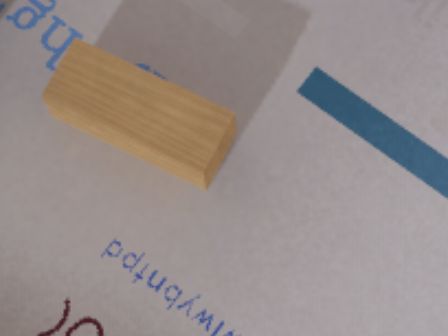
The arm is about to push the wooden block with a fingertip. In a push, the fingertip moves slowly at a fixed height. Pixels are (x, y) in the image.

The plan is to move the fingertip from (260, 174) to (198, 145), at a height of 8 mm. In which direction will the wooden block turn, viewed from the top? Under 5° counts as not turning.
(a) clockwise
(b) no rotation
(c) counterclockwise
b
